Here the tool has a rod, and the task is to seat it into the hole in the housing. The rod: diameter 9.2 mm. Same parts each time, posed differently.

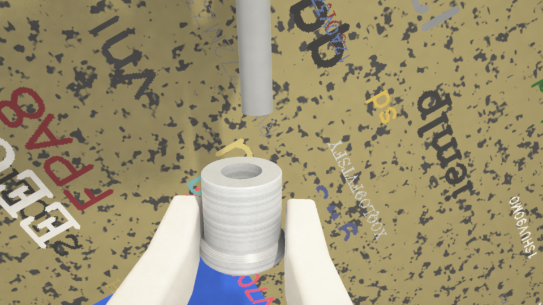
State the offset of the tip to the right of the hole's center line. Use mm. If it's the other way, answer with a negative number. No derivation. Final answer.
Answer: 5
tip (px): x=257, y=111
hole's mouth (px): x=241, y=170
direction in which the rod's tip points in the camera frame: [0.02, 0.94, 0.35]

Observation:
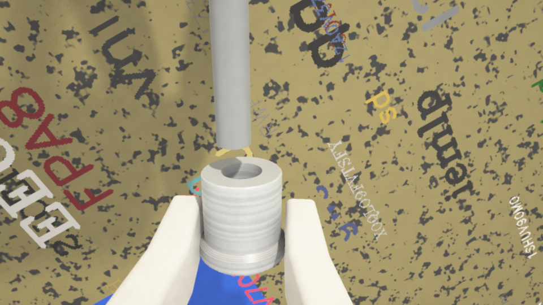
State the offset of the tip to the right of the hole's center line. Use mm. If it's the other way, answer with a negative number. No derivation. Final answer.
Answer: -2
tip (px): x=234, y=142
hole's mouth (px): x=241, y=170
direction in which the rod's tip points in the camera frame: [-0.01, 0.92, 0.40]

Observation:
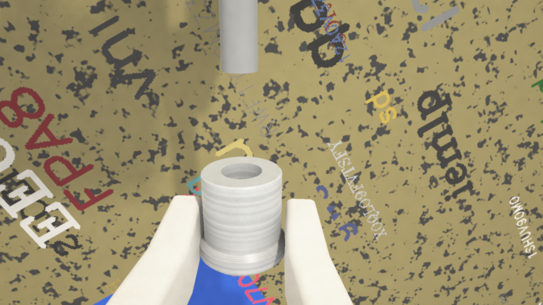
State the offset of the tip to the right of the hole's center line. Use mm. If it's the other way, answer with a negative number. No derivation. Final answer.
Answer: 0
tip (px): x=239, y=70
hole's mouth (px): x=241, y=170
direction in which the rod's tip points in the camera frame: [-0.01, 0.94, 0.35]

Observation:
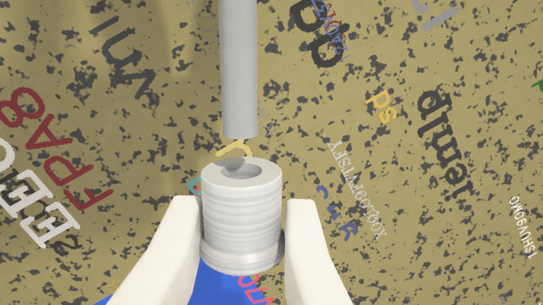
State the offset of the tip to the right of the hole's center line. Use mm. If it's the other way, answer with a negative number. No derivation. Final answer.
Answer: 0
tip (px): x=240, y=133
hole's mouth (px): x=241, y=170
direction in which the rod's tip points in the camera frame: [-0.01, 0.94, 0.35]
